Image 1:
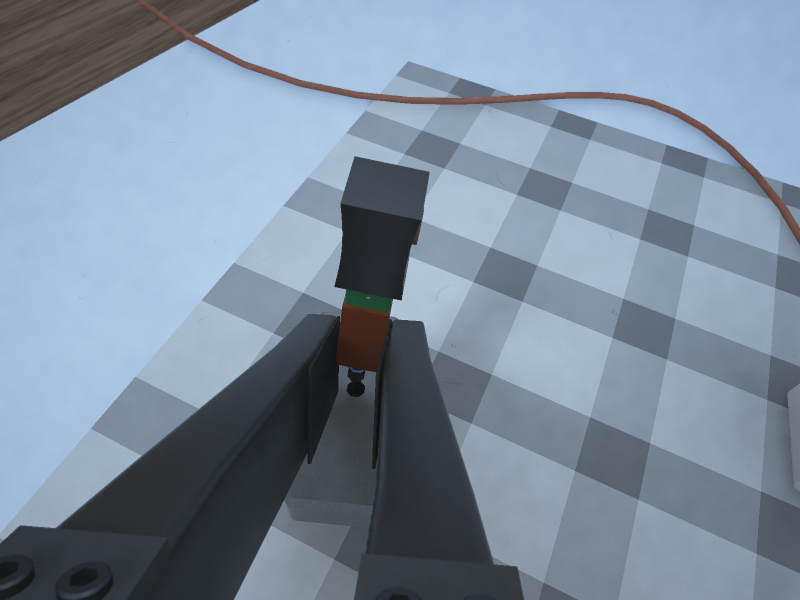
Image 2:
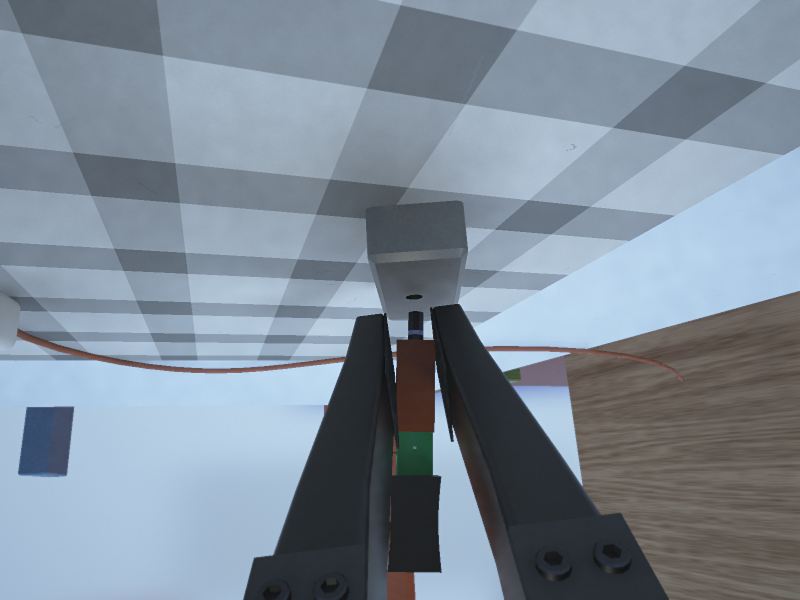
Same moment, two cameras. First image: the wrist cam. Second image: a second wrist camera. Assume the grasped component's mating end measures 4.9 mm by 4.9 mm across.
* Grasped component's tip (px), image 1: (356, 374)
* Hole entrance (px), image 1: (355, 388)
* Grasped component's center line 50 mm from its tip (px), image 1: (373, 270)
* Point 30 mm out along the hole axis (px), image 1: (355, 335)
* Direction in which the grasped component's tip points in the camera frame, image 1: [-0.14, 0.58, 0.81]
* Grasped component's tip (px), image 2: (415, 313)
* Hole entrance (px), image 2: (414, 297)
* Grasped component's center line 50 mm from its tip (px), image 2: (414, 474)
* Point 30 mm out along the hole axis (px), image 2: (420, 390)
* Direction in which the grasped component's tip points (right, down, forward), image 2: [0.02, -0.96, 0.28]
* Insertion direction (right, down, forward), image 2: [-0.06, -0.96, 0.28]
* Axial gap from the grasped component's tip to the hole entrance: 4.8 mm
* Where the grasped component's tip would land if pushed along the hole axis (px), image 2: (415, 298)
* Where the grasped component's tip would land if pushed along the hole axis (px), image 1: (356, 382)

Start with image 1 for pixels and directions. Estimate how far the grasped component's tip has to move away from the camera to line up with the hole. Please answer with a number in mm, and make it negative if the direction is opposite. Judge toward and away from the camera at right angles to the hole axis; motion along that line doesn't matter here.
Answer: -2.1

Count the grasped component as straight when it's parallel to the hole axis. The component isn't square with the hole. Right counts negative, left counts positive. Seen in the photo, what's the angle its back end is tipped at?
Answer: -4°

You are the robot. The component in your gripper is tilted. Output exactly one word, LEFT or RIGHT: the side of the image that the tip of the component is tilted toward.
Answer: LEFT

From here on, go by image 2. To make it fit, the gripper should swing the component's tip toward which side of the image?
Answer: Left
